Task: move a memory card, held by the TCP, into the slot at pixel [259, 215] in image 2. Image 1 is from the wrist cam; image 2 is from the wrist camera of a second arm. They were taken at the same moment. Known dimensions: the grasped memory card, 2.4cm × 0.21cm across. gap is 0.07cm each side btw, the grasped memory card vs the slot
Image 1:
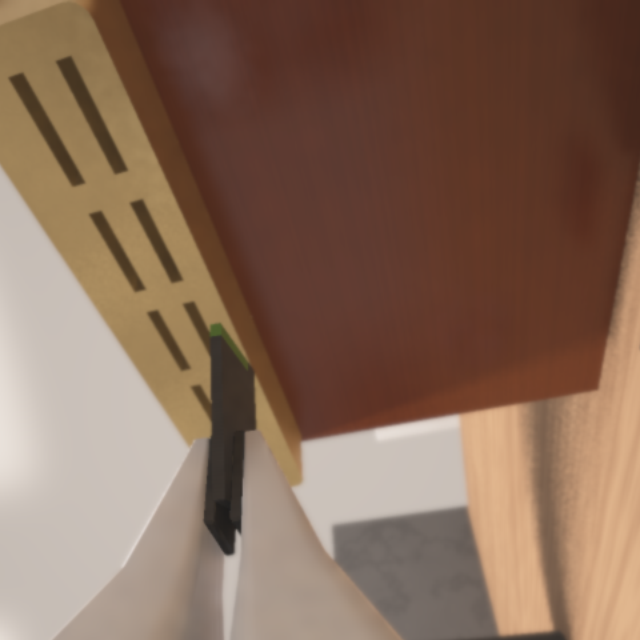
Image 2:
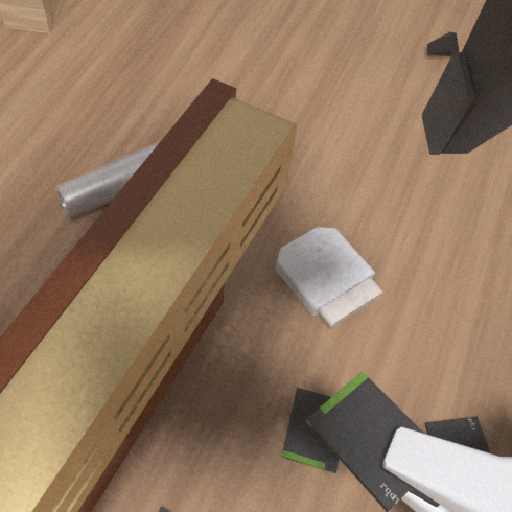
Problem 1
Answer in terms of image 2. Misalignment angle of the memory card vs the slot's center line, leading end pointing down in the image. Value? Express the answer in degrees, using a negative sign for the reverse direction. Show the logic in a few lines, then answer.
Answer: Leading end at x=334, y=395
20 mm back along its center line: x=384, y=448
If it were straight, that would be at x=397, y=429
The difference has a component of 20.6 px down in the image
At about 3.48 px/mm, that's 20.6 / 3.48 = 5.9 mm
Its rear end leans asin(5.9 / 20) = 17° that way, so its leading end points up in the image
Answer: -17
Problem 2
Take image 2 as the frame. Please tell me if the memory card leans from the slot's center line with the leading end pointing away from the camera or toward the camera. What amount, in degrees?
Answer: Away, 13°
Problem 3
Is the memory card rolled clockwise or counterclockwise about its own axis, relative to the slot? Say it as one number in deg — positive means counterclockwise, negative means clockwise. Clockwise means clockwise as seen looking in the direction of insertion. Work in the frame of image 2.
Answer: -3
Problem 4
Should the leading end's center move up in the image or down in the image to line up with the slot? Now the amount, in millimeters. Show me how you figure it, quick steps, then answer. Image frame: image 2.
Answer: Leading end at x=334, y=395, slot at x=259, y=215
Gap along the axis ≈ 44.5 mm
Pushed straight in, it lands at x=207, y=325
Its miss has a component of 121.5 px down in the image
Scale that way ≈ 3.12 px/mm
Offset = 121.5 / 3.12 = 38.9 mm
Answer: Up, 38.9 mm
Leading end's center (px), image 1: x=234, y=348
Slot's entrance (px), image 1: x=94, y=119
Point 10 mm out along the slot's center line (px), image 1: x=85, y=142
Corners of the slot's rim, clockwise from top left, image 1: x=55, y=61, x=71, y=55, x=128, y=170, x=114, y=174
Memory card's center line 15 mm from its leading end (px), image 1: x=236, y=421
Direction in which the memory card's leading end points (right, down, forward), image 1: [-0.05, -0.94, 0.33]
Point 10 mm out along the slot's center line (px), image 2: x=287, y=229
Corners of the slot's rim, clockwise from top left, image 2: x=277, y=185, x=276, y=191, x=240, y=248, x=240, y=242
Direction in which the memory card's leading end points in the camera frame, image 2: [-0.62, -0.61, 0.50]
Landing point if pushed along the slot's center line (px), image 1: x=240, y=221
